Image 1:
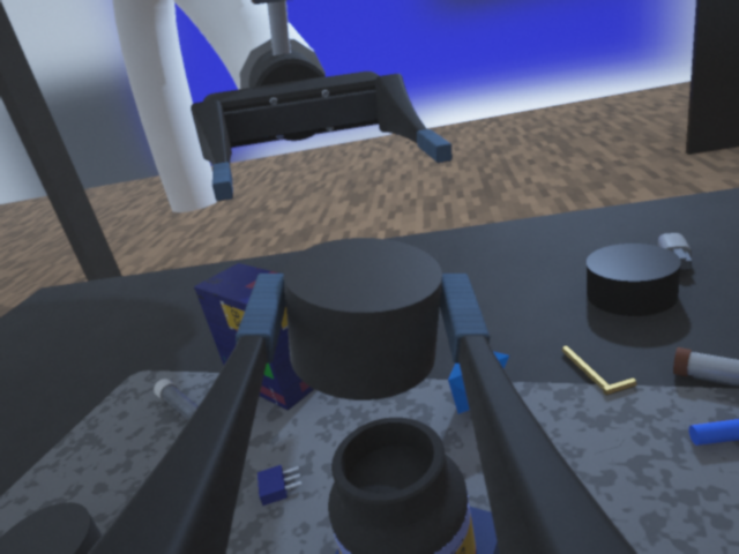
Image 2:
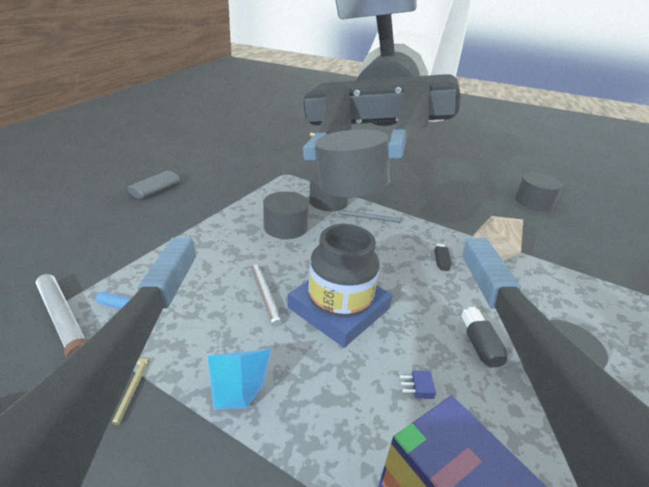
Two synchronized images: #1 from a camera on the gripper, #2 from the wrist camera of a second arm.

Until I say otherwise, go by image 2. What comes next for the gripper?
Swing the held lid's top 11° right and 4° to the near side, pivoting on its leading end. Then push it straight on.
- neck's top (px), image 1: (386, 455)
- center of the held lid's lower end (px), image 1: (362, 352)
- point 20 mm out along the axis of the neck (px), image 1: (375, 407)
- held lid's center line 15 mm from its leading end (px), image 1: (362, 309)
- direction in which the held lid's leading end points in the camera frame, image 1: [0.00, 0.88, 0.48]
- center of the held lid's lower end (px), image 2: (354, 183)
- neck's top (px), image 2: (347, 238)
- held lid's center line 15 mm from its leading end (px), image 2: (352, 160)
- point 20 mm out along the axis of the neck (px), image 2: (351, 212)
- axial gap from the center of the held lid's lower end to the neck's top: 41 mm
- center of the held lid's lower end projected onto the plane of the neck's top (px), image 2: (347, 238)
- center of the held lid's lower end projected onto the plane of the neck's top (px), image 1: (386, 454)
